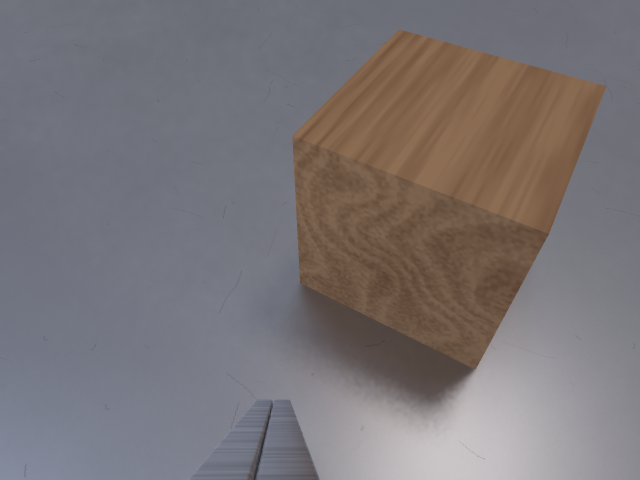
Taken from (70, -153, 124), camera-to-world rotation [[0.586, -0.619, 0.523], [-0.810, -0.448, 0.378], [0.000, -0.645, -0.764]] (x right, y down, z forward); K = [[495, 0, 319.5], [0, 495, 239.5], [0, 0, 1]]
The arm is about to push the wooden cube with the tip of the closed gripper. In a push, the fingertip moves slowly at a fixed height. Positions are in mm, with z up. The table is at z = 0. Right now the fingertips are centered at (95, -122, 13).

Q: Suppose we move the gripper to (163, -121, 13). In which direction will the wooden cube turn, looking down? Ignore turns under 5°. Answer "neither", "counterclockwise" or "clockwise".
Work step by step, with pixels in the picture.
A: The push goes from (274, 433) to (419, 240).
In the picture, it goes mostly up.
The center of mass is at (436, 195). Projected to the push's height, it's at (427, 231).
The push's line passes through the center of mass.
Pushing up, through the center of mass, slides it with almost no turn.
Answer: neither

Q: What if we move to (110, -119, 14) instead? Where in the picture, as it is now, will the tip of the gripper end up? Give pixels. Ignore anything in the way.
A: (303, 370)

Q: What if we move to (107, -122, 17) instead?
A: (305, 384)

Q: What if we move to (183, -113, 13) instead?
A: (424, 191)
